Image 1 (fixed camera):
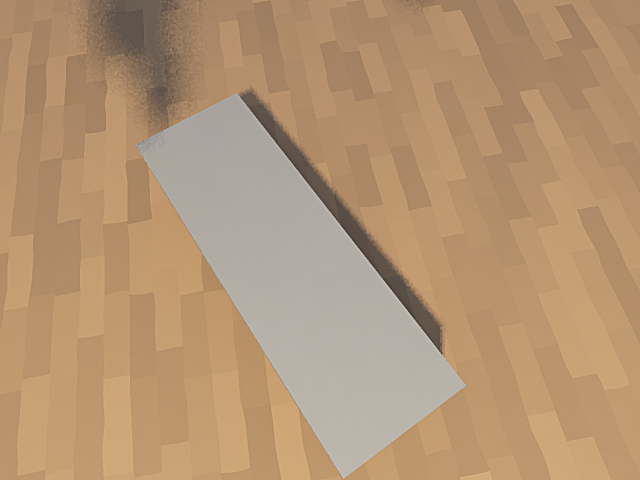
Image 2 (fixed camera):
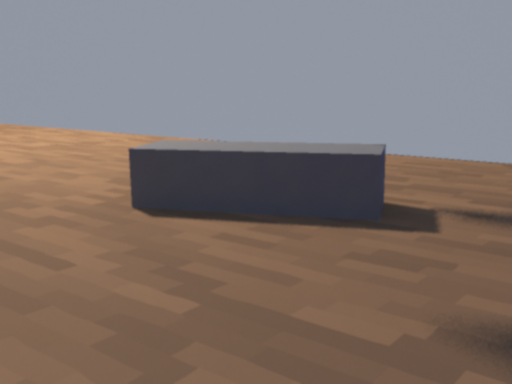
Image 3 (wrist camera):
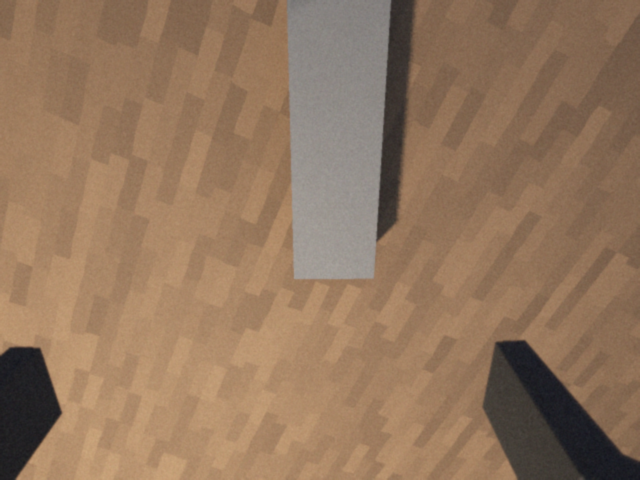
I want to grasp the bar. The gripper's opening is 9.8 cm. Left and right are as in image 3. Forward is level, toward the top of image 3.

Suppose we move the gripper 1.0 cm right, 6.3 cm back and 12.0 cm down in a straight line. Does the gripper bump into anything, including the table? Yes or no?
No
